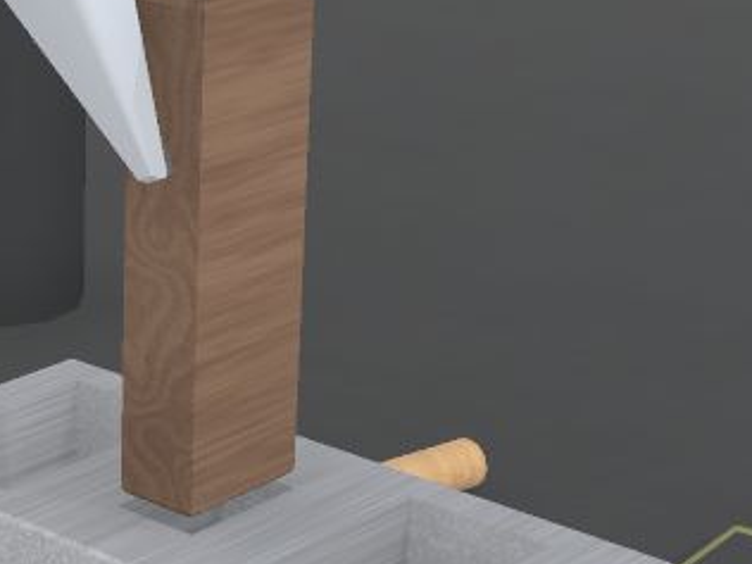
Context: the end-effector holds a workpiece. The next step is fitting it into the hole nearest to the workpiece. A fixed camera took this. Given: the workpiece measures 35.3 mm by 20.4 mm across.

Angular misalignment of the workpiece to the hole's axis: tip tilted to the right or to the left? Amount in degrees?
0°
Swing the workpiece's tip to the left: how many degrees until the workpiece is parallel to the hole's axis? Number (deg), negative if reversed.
0
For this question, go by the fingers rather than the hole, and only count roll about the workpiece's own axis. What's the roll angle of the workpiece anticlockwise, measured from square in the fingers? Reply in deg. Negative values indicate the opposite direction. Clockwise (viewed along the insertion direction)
0
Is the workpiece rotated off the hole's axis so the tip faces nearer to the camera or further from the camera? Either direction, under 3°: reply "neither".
neither
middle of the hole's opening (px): (207, 493)
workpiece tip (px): (208, 484)
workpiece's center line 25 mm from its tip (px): (211, 379)
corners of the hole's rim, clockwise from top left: (117, 503), (223, 458), (296, 484), (190, 532)
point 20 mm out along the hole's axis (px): (210, 410)
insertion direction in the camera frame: [0.02, 0.94, 0.33]
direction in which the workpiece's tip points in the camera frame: [0.02, 0.94, 0.33]
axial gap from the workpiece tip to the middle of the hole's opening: 0.0024 m
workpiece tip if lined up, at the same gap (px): (208, 484)
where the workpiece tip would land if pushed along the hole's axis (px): (207, 493)
